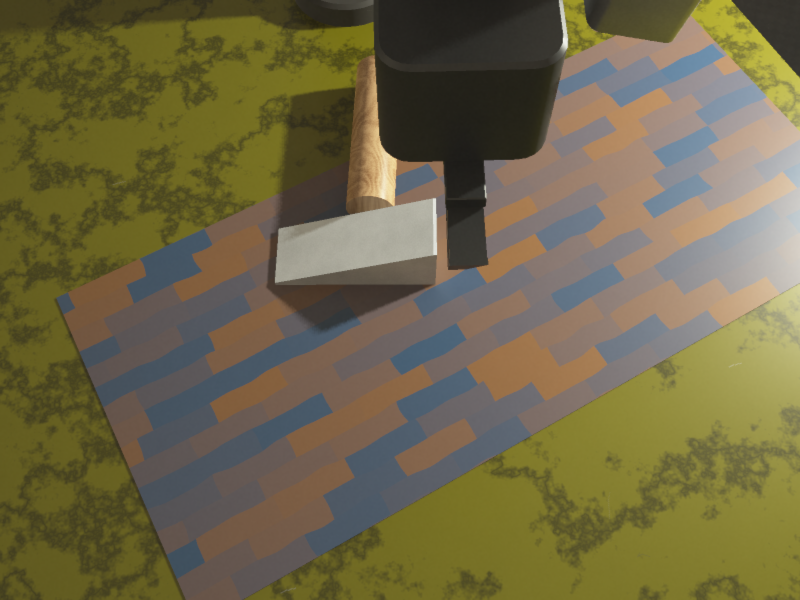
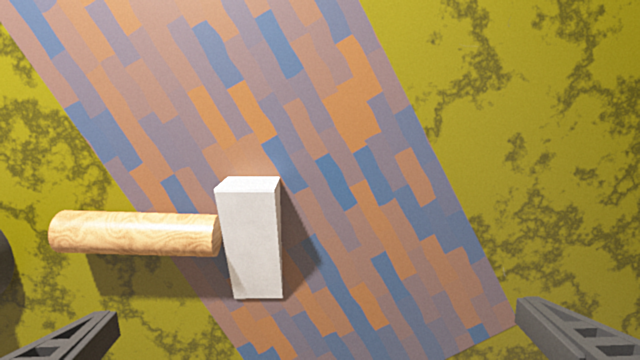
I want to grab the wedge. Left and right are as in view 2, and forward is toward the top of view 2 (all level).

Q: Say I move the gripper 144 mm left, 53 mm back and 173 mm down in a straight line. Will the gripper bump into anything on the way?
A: Yes
